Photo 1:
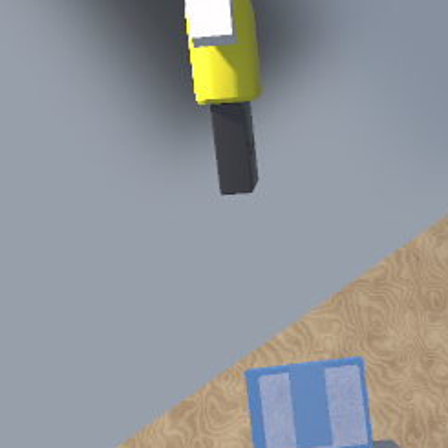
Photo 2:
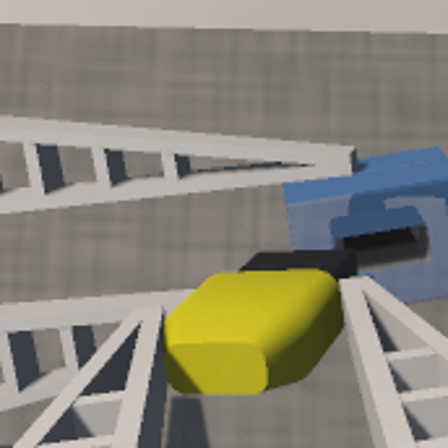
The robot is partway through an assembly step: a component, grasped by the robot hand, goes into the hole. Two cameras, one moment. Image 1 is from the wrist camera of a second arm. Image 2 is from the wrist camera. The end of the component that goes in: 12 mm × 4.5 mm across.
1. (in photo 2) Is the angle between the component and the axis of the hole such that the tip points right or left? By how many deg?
21° right
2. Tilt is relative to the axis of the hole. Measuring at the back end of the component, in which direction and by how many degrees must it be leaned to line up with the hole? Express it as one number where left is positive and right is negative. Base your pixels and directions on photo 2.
-21°
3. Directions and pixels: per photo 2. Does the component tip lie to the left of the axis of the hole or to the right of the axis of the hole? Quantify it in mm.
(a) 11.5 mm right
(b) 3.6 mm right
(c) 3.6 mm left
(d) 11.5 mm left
d
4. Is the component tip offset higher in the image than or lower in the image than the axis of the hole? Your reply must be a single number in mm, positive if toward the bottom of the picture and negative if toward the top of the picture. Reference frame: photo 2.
-4.5
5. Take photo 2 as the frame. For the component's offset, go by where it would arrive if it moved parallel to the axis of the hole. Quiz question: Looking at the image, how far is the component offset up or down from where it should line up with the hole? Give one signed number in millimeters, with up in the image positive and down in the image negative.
+4.5 mm
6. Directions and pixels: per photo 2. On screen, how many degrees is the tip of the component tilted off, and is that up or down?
5°, up
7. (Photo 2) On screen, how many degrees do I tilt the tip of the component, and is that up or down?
5°, down
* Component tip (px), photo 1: [240, 188]
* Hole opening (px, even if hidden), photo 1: [306, 366]
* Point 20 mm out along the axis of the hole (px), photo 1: [291, 235]
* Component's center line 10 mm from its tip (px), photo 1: [232, 115]
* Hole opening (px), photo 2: [383, 249]
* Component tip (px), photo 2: [308, 268]
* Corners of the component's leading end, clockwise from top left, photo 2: [257, 251], [355, 247], [360, 285], [262, 287]
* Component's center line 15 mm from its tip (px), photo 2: [265, 314]
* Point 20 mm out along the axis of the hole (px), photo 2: [401, 290]
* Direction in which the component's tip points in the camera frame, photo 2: [0.28, -0.26, 0.92]
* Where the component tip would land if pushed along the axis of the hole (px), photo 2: [298, 218]
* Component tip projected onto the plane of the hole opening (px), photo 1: [260, 368]
